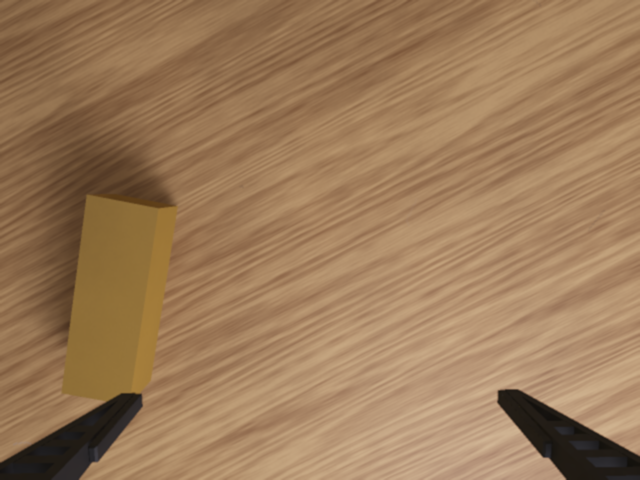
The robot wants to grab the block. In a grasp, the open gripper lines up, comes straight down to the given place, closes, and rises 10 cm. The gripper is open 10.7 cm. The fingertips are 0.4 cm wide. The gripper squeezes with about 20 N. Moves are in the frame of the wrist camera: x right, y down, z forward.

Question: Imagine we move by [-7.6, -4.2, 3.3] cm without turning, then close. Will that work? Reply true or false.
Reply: true

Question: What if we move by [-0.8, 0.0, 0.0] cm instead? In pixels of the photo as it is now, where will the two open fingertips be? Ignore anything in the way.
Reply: [115, 399] and [468, 396]

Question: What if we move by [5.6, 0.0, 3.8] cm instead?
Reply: [326, 363] and [599, 360]

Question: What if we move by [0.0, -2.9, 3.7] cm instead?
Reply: [182, 290] and [457, 287]

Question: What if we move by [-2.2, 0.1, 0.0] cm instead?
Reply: [70, 404] and [424, 400]

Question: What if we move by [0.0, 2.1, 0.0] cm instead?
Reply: [143, 468] and [496, 464]
